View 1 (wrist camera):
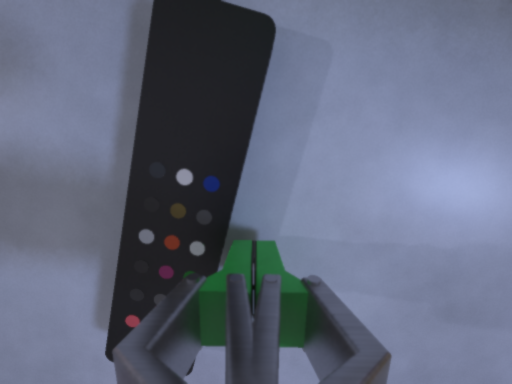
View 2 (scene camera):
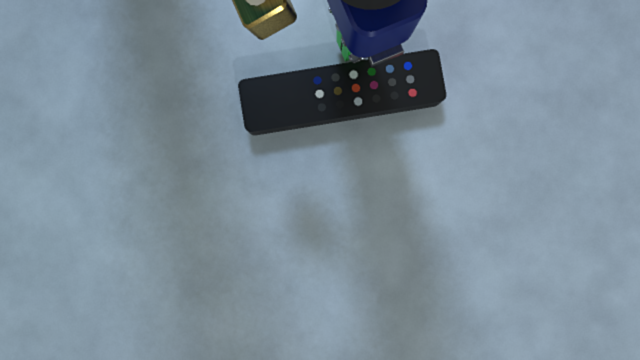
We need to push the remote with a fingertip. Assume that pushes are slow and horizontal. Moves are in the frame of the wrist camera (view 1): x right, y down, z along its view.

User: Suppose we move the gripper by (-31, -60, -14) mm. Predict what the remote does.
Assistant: It slides, and turns counterclockwise by about 20° (seen from above).
